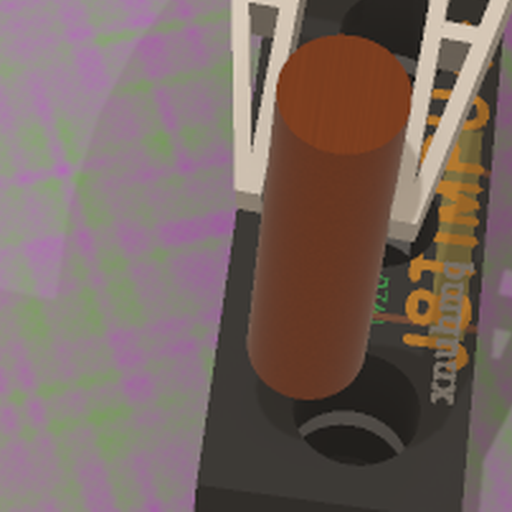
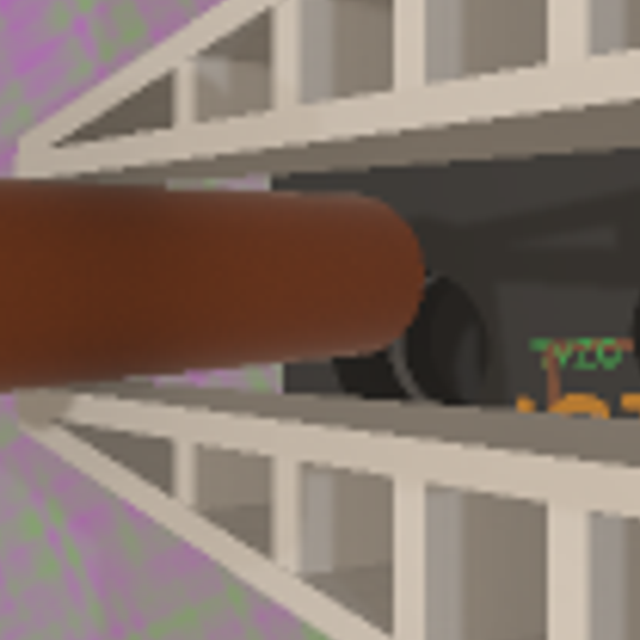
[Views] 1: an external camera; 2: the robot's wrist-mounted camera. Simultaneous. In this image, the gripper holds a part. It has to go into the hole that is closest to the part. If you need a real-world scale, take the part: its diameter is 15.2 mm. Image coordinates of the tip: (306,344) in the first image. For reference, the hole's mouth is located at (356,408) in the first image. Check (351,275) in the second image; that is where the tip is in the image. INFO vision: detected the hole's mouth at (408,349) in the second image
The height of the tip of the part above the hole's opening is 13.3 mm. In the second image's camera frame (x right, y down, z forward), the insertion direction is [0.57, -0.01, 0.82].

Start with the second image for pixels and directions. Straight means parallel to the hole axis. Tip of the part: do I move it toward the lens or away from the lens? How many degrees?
Away from the lens, 6°
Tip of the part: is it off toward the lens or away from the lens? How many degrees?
Toward the lens, 6°
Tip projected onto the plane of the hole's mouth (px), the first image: (299,398)
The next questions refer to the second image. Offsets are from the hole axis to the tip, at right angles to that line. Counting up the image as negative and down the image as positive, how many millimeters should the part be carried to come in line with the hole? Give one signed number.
+8 mm
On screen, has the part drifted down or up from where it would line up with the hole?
Up
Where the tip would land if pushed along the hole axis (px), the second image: (406,275)
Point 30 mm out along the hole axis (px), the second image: (271,364)
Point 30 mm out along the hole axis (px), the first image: (376,283)
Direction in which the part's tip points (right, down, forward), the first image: [-0.04, 0.55, 0.84]
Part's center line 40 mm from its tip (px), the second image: (73,283)
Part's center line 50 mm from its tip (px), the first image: (334,157)
